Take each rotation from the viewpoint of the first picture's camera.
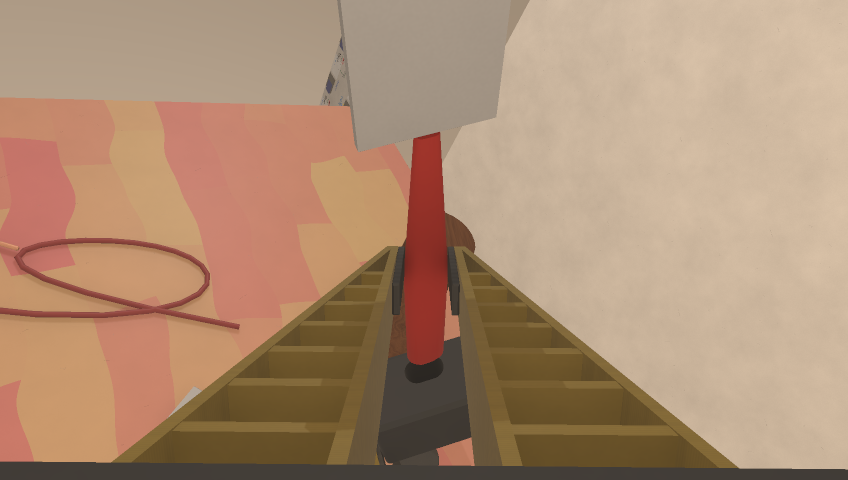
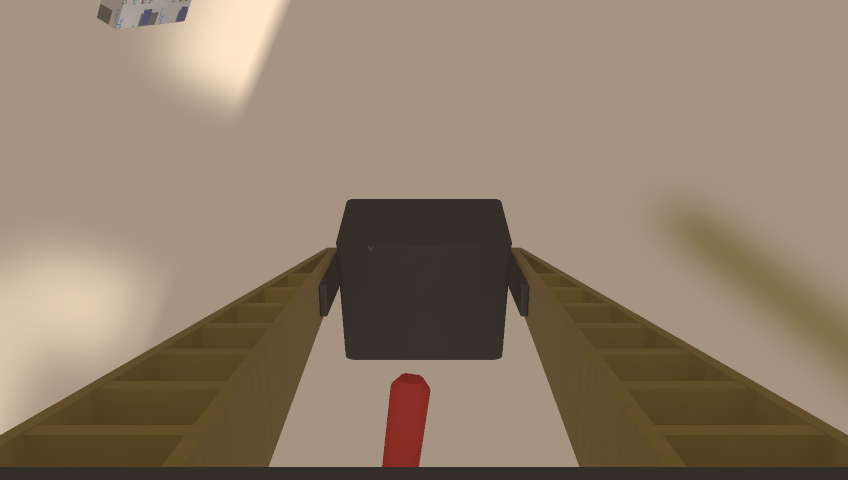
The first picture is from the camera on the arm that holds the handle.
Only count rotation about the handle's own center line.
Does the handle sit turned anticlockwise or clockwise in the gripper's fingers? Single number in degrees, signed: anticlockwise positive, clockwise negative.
21
